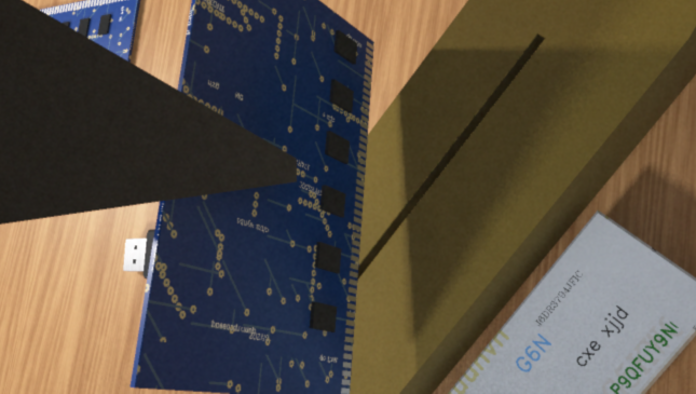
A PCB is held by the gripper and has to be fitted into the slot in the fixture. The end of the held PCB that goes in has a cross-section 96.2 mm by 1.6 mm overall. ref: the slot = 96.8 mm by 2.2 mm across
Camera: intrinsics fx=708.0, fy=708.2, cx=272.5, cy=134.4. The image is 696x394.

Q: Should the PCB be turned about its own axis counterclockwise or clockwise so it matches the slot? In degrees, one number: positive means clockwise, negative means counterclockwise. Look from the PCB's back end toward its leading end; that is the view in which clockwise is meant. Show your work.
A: Across its leading end, its midline runs from [347, 389] to [371, 50]
Matched to the slot, that would run from [261, 337] to [467, 66]
So it's rolled about 40° counterclockwise
So: 40
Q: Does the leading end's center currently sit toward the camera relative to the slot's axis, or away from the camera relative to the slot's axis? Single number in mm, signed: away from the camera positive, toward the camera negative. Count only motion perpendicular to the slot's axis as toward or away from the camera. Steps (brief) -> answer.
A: Leading end at [360, 207], slot at [425, 186]
Gap along the axis ≈ 8.6 mm
Pushed straight in, it lands at [374, 212]
Its miss has a component of 36.8 px away from the camera
Scale that way ≈ 3.39 px/mm
Offset = 36.8 / 3.39 = 10.9 mm
So: 10.9
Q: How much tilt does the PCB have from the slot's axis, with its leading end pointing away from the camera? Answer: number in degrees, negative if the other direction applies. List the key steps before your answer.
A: Leading end at [360, 207]
20 mm back along its center line: [316, 188]
If it were straight, that would be at [322, 194]
The difference has a component of 7.6 px away from the camera
At about 3.49 px/mm, that's 7.6 / 3.49 = 2.2 mm
Its back end leans asin(2.2 / 20) = 6° that way, so its leading end points toward the camera
So: -6
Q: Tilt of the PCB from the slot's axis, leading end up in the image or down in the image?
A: Down
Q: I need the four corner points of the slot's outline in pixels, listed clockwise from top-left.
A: [533, 40], [540, 44], [324, 322], [319, 316]
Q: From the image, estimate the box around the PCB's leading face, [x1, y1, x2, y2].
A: [344, 50, 374, 390]
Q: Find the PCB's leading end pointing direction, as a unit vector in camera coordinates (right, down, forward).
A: [0.62, 0.30, 0.72]
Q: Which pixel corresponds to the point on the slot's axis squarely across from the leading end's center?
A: [412, 180]
